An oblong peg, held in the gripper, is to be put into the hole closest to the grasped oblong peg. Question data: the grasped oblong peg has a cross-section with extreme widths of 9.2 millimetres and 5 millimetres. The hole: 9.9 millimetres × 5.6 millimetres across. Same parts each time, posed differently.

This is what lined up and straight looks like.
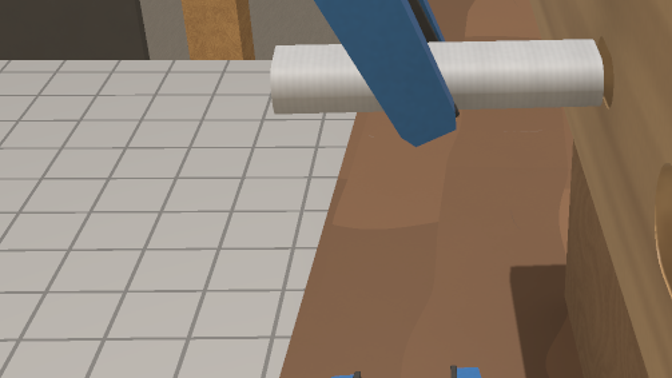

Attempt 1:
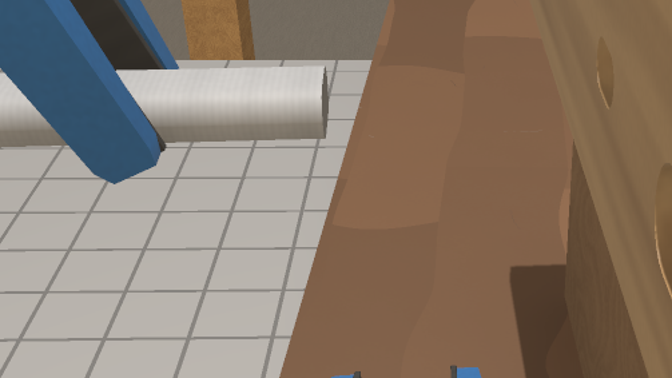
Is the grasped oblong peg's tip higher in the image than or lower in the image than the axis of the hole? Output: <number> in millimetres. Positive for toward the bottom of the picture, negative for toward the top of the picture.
2.2
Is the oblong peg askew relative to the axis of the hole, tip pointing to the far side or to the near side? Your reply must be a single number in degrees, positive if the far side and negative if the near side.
0
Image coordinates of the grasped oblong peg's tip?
(325, 101)
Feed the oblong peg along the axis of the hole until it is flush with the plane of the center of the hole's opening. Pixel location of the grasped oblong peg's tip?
(615, 94)
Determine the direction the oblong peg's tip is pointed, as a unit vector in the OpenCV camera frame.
[1.00, -0.04, 0.08]
